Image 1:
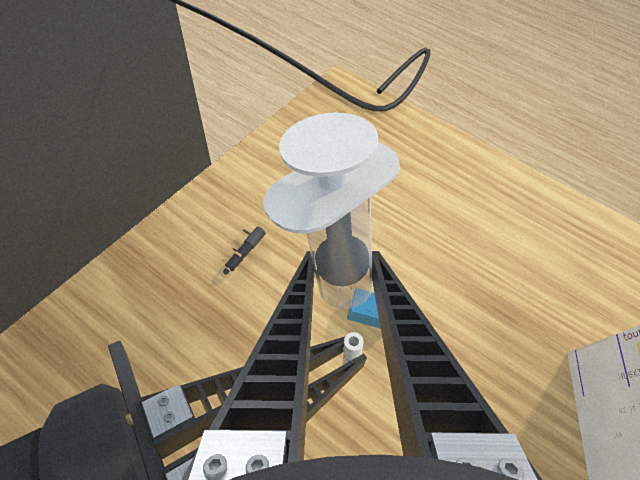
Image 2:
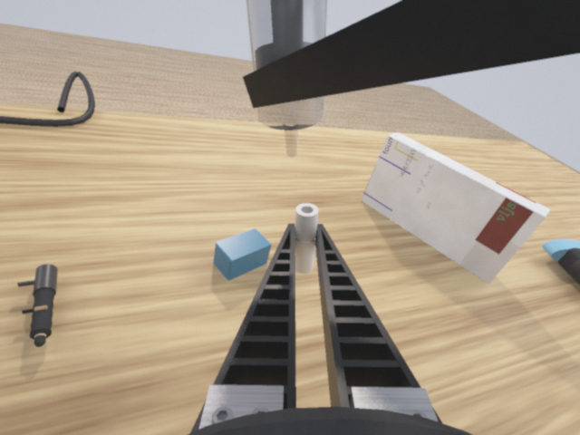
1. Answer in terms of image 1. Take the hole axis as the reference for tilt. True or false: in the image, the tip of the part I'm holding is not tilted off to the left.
True

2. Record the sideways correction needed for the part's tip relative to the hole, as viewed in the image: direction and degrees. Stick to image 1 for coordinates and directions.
Left, 6°

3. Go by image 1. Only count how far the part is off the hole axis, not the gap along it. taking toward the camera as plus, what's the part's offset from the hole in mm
-5.7 mm

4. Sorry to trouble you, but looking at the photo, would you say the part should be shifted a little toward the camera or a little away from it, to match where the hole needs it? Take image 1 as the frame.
toward

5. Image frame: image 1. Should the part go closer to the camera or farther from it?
Closer

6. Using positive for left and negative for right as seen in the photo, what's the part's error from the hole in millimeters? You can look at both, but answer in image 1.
+4.9 mm

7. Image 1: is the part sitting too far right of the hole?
no
